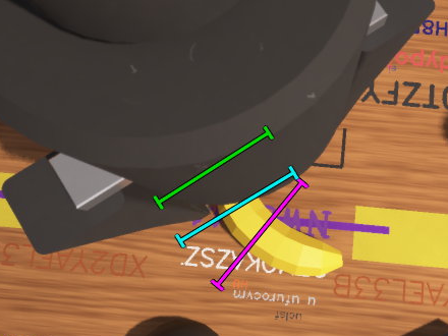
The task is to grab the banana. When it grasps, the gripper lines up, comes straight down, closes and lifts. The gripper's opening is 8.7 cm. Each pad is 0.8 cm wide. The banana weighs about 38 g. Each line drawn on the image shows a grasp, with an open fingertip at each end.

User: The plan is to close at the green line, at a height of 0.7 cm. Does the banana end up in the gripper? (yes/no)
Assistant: no
